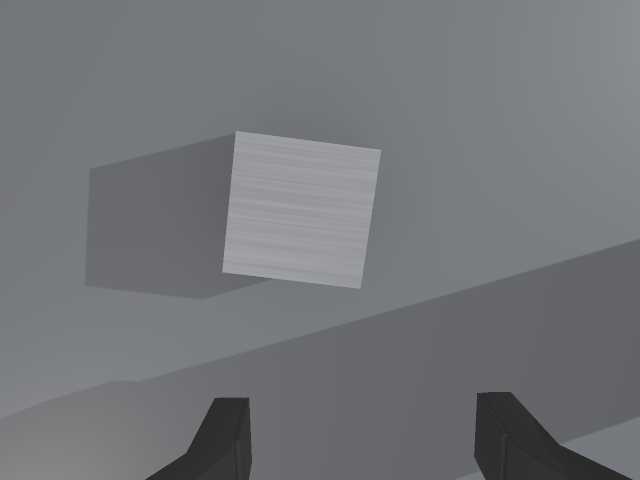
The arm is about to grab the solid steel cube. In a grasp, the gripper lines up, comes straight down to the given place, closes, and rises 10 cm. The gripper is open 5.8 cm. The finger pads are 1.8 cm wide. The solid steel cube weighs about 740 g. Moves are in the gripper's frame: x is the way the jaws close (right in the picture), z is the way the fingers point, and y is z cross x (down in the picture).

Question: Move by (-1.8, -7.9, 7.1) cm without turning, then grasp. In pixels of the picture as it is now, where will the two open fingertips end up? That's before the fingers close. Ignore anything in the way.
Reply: (212, 119) and (376, 117)

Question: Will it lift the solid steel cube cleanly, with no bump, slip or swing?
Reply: No

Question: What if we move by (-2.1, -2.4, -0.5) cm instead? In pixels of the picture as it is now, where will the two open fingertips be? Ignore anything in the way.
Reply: (155, 349) and (397, 345)

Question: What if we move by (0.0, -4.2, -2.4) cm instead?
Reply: (230, 305) and (520, 300)
